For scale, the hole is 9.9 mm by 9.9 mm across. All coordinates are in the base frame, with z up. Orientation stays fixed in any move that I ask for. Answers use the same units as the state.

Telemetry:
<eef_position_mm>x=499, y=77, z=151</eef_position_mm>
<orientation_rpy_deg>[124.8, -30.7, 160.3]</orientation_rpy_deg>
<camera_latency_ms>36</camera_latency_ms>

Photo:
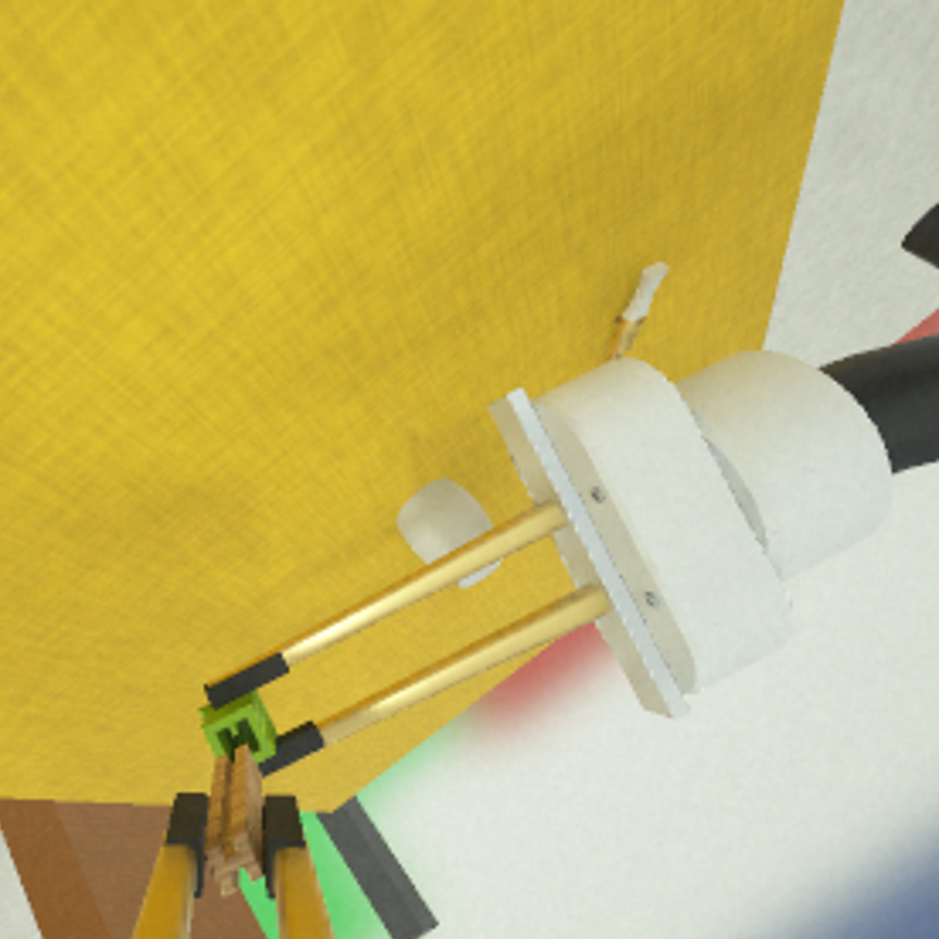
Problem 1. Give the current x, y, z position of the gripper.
x=499, y=77, z=151
